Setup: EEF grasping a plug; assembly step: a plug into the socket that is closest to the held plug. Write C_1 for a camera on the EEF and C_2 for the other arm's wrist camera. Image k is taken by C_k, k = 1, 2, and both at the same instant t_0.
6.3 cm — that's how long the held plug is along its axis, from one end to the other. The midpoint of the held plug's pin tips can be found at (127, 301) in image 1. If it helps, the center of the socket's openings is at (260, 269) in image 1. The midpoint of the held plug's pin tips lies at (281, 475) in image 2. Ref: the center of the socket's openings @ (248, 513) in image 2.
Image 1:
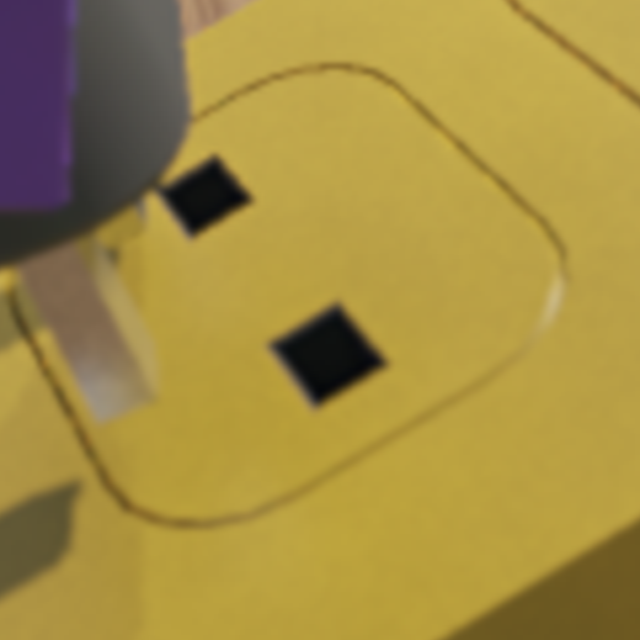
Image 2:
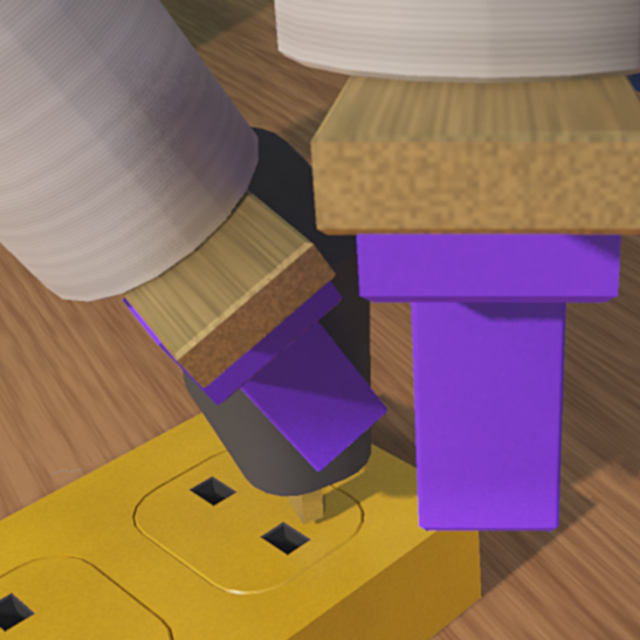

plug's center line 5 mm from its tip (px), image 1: (96, 241)
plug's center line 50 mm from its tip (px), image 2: (262, 261)
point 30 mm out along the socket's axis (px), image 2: (222, 382)
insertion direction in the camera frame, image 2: [0.03, 0.82, 0.57]
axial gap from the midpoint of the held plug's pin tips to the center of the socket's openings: 0.004 m
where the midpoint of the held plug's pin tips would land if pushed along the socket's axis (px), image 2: (283, 490)
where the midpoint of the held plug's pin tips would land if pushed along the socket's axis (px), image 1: (150, 339)
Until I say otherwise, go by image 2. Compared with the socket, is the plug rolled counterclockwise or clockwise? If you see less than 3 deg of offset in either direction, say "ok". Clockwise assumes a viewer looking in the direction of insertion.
clockwise
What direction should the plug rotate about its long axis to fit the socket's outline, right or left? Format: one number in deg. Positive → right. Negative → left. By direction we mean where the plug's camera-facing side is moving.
+15
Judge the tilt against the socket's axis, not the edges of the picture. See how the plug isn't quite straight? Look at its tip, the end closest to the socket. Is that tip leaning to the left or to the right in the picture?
Left
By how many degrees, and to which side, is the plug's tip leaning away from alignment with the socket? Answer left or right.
3 degrees, left
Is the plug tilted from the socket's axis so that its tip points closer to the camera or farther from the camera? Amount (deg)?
farther, 9 deg
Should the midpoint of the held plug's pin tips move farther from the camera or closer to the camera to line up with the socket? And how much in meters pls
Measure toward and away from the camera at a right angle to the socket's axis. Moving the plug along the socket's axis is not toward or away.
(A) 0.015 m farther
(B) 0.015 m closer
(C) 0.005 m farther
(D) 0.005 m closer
D
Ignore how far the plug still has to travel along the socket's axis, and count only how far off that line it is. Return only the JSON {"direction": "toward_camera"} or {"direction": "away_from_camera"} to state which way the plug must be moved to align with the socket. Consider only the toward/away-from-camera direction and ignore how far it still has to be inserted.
{"direction": "toward_camera"}
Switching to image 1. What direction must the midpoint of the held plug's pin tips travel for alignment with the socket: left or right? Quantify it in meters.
right, 0.009 m
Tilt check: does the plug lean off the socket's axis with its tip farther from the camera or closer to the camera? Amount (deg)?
closer, 9 deg
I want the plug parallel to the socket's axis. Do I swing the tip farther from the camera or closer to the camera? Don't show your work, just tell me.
farther
